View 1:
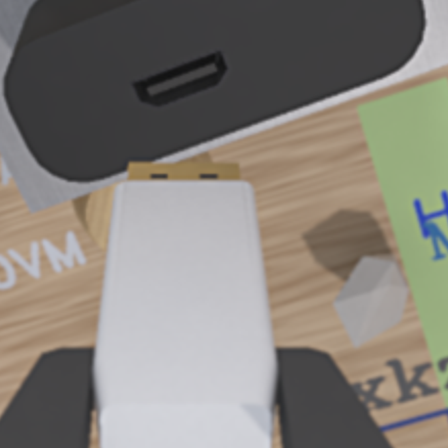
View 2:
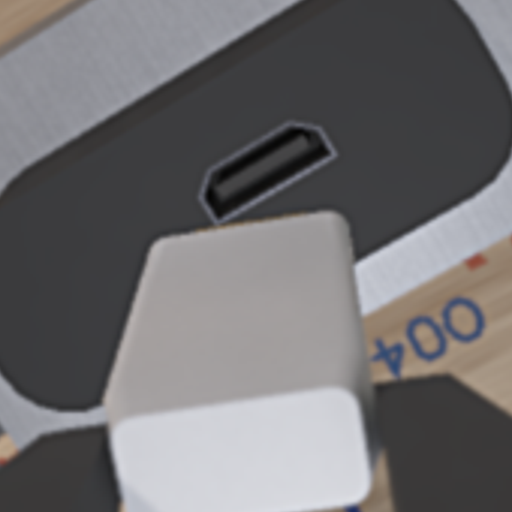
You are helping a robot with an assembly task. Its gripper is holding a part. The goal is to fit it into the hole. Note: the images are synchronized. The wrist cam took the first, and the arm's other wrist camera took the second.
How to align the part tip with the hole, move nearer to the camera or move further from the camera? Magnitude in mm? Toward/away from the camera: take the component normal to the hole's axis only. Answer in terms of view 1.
Nearer, 0.1 mm
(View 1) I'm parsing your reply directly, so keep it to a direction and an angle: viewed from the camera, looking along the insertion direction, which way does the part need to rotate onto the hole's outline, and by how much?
counterclockwise 21°
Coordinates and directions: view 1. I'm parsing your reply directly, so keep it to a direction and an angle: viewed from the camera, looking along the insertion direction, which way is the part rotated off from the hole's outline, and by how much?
clockwise 21°
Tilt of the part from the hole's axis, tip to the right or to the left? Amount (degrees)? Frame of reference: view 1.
Right, 1°
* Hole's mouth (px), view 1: (182, 81)
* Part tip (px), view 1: (183, 177)
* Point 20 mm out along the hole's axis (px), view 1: (184, 134)
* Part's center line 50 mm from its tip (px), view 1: (185, 431)
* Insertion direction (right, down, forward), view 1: [-0.01, -0.46, 0.89]
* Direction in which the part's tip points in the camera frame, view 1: [0.00, -0.46, 0.89]
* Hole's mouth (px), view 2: (262, 168)
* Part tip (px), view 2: (255, 244)
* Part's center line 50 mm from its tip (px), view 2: (241, 455)
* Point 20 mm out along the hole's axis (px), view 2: (257, 211)
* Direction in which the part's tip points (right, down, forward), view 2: [0.07, -0.29, 0.95]
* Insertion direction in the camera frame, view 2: [0.08, -0.29, 0.95]
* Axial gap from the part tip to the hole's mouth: 33.2 mm
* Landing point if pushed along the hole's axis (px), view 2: (264, 167)
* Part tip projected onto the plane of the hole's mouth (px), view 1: (180, 82)
